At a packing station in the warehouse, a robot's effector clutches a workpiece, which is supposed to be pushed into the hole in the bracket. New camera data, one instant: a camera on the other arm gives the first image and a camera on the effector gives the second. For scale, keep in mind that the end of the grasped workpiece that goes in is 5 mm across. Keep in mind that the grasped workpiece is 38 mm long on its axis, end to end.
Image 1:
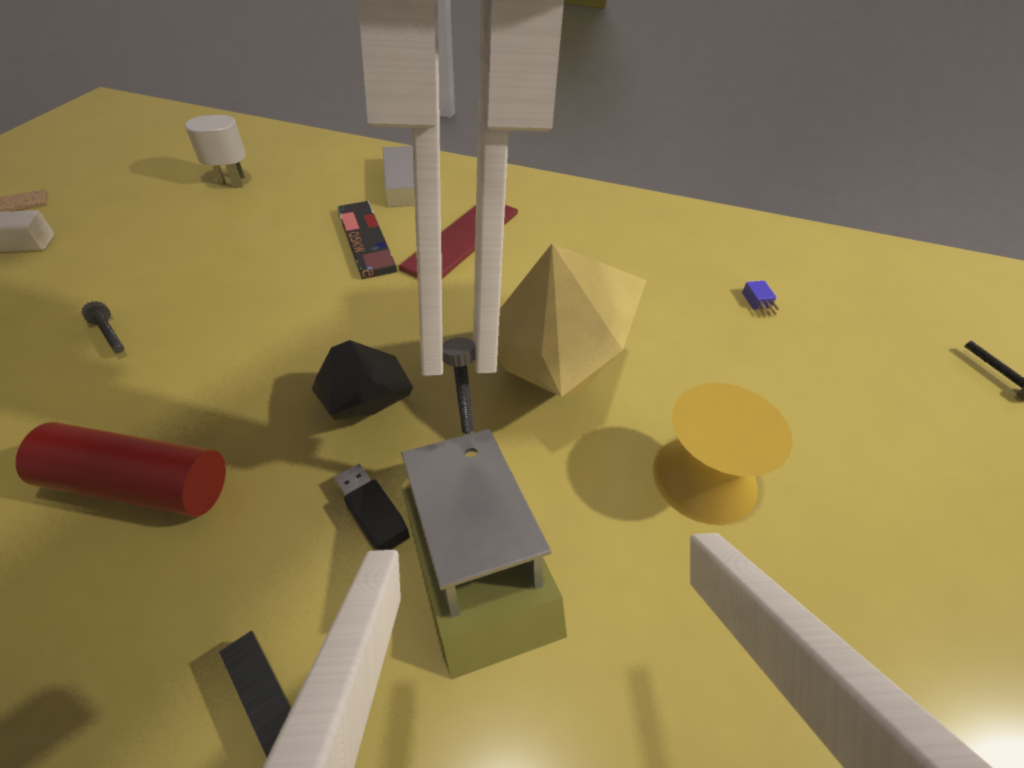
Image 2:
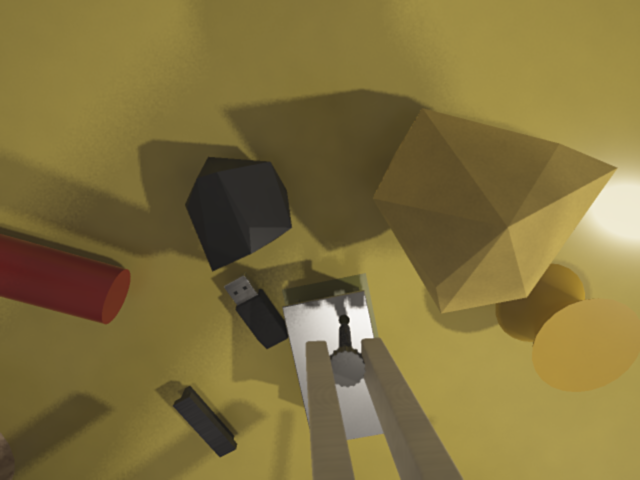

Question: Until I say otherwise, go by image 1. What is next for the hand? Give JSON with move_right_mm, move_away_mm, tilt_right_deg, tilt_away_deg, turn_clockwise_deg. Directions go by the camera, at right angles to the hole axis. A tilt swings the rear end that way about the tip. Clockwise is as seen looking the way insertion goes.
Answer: {"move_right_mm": 0.0, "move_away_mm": 0.0, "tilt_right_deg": 0, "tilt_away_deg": 0, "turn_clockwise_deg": 0}
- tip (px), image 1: (468, 430)
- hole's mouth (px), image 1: (470, 452)
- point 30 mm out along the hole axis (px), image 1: (463, 390)
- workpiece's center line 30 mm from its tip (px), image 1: (460, 365)
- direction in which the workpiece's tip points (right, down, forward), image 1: [0.05, 0.81, 0.58]
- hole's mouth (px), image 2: (344, 320)
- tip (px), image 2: (344, 328)
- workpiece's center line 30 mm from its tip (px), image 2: (346, 359)
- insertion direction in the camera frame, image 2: [0.04, -0.09, 0.99]
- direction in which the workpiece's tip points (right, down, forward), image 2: [0.04, -0.09, 0.99]
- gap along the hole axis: 11 mm
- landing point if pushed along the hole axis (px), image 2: (344, 320)
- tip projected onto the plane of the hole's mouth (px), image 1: (470, 452)
